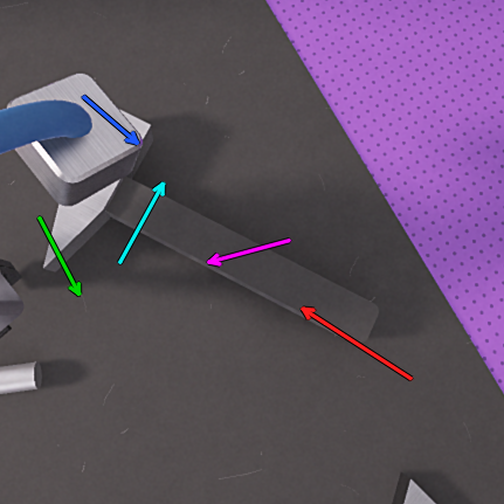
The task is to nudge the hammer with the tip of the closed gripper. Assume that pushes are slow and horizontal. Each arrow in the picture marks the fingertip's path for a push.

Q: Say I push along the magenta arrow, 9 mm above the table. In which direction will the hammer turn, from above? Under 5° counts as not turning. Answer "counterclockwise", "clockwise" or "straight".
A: clockwise
